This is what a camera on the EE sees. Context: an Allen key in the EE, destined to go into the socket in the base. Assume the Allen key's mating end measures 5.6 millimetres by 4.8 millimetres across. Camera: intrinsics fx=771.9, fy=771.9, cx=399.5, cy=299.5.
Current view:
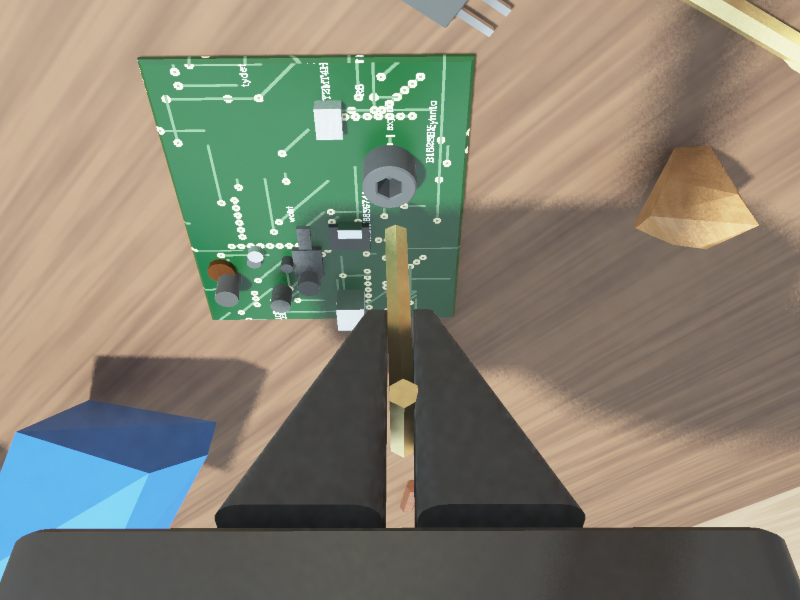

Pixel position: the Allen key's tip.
[395, 231]
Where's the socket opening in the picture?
[389, 188]
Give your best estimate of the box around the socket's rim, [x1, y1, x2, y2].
[377, 178, 401, 198]
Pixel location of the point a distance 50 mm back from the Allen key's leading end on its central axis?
[403, 435]
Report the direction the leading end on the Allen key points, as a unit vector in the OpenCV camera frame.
[-0.03, -0.82, 0.57]
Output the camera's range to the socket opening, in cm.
17.1 cm
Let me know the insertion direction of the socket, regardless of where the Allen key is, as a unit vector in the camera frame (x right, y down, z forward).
[-0.01, -0.75, 0.66]
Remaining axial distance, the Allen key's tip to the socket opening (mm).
3.4 mm
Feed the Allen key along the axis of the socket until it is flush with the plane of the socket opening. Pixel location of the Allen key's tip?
[395, 221]
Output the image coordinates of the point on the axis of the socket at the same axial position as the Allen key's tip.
[389, 199]
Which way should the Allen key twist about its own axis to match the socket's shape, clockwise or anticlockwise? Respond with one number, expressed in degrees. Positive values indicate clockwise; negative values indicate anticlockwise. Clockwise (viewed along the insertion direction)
0
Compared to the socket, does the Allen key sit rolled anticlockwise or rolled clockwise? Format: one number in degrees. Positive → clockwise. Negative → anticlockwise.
0
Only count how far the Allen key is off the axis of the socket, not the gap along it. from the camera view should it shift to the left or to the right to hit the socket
to the left
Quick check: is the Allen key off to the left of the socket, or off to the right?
It's off to the right.
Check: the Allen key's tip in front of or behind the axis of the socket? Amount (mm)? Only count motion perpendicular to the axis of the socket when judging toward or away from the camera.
behind, 9.7 mm
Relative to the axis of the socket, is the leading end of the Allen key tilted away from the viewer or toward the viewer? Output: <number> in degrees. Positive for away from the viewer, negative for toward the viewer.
-6
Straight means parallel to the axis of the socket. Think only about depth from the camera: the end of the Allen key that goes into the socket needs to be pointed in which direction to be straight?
Away from the camera
